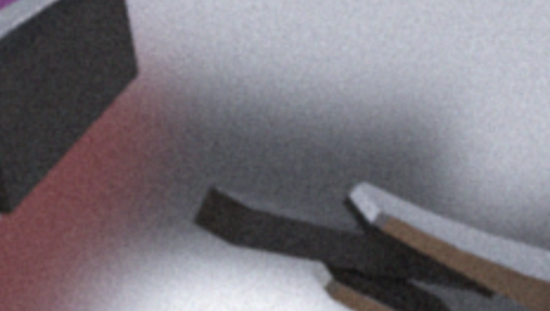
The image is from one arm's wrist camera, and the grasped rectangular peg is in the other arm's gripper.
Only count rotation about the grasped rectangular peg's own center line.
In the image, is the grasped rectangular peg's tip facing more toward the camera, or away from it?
toward
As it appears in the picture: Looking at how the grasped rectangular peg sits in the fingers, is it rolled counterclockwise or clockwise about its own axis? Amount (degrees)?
12° counterclockwise
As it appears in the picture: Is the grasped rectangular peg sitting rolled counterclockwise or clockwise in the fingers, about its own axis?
counterclockwise
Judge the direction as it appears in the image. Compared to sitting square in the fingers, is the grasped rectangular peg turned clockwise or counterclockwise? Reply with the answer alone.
counterclockwise
